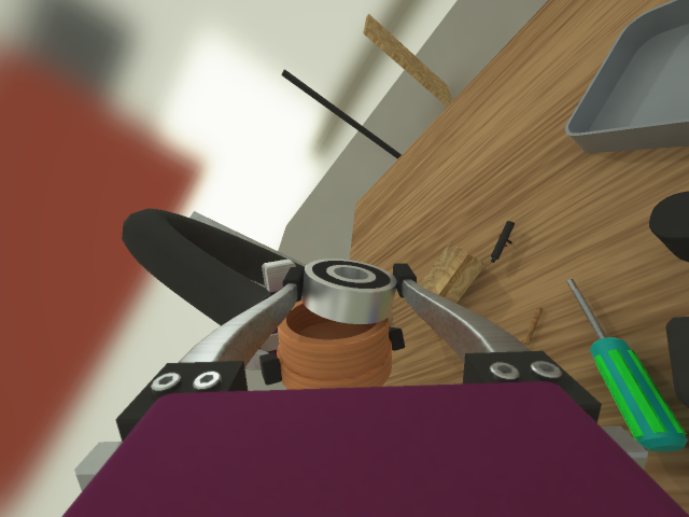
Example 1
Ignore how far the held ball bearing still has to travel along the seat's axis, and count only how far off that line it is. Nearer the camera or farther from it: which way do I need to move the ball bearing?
Nearer the camera.

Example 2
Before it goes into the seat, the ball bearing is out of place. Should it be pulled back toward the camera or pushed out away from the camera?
Pulled back

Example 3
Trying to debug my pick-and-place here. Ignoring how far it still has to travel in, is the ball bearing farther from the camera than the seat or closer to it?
Farther

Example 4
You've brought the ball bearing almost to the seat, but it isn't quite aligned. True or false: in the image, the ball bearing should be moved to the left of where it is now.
True

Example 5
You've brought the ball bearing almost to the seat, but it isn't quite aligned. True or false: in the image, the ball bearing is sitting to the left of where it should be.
False

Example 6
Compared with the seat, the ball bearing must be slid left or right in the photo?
Left

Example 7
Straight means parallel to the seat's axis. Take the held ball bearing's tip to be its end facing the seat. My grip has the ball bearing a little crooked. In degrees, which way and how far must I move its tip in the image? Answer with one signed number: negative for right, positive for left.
-10°

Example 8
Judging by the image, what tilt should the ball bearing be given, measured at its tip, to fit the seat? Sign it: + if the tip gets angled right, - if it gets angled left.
10°
